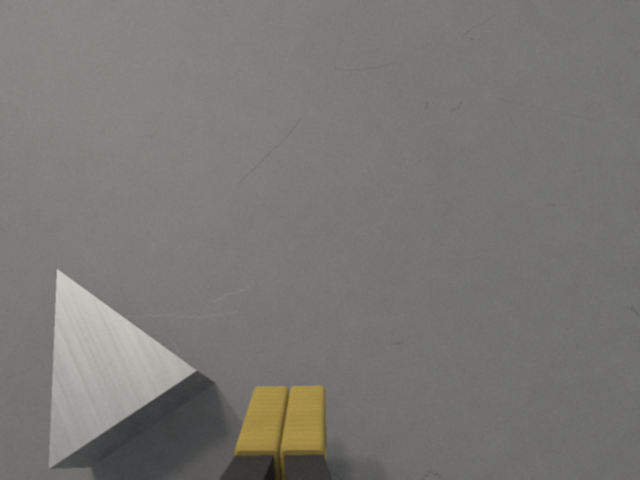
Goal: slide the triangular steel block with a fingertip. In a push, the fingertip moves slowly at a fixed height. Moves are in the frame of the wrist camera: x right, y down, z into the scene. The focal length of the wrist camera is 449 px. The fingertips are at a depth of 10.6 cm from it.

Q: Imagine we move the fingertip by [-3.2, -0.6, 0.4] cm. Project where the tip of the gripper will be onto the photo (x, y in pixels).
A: [158, 378]

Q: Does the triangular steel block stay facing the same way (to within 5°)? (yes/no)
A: no

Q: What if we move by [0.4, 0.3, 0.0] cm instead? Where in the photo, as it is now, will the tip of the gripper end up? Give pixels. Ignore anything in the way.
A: [305, 421]

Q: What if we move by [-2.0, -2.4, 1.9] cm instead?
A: [221, 299]

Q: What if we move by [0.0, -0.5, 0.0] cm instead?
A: [290, 387]
